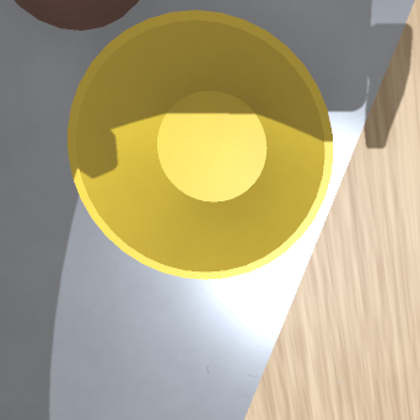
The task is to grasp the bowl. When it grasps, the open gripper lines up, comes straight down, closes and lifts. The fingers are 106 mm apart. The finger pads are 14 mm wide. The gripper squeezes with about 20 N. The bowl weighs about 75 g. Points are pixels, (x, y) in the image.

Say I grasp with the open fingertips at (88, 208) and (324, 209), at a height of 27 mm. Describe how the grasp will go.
It's held firmly, and lifts cleanly.
